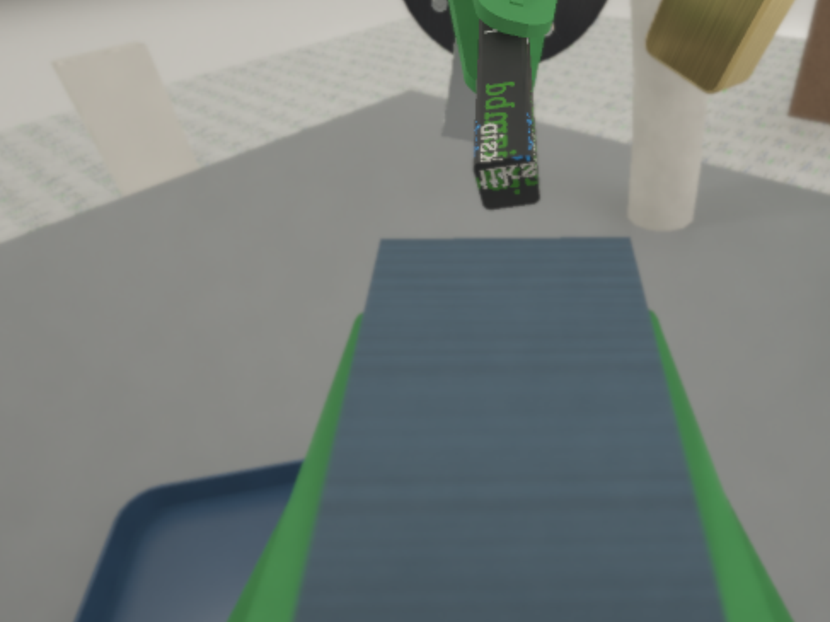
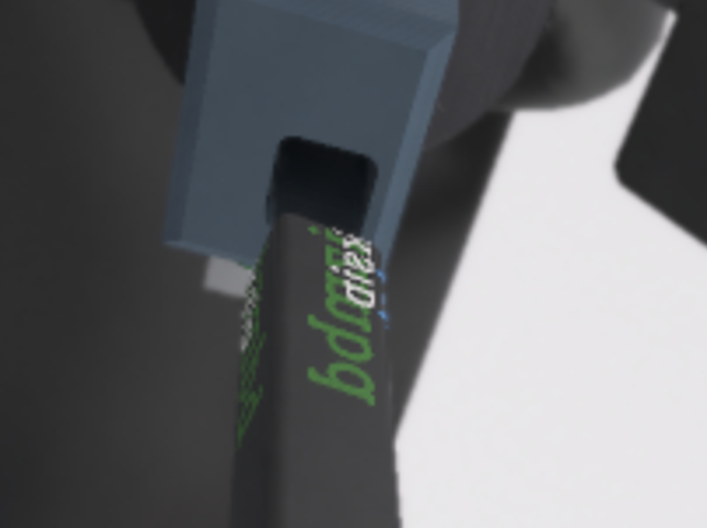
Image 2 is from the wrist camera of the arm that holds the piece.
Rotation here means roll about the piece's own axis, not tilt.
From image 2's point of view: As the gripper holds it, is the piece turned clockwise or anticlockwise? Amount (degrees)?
Clockwise, 22.5°
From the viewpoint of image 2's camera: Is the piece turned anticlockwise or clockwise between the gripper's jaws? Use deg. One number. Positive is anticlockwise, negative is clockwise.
-22.5
